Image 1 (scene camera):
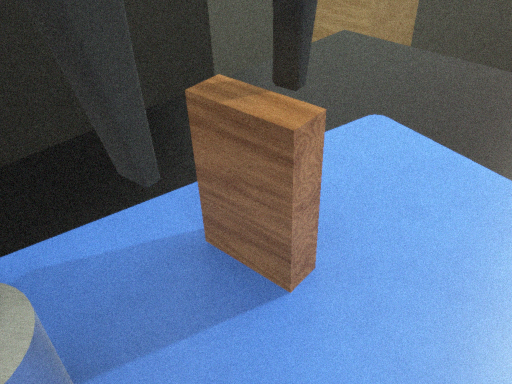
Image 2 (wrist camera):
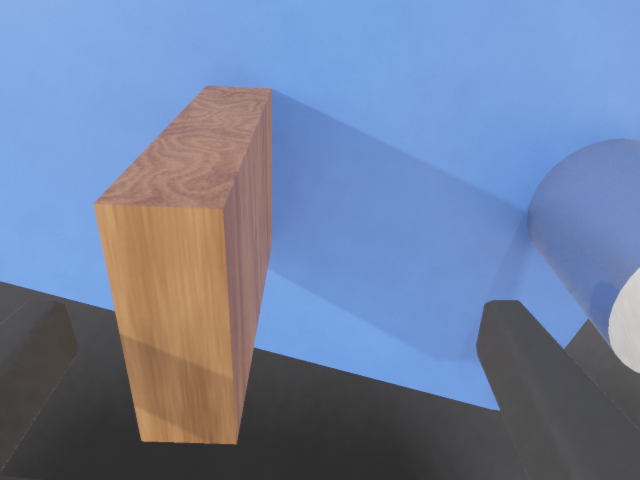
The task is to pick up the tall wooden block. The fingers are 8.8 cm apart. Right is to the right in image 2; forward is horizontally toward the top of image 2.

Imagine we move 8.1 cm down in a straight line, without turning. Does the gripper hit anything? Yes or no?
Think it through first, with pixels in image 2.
Path of the gripper's tip: (275, 325) to (294, 180)
Height above the table: 9.5 cm to 1.4 cm
Nothing is in the way.
Answer: No
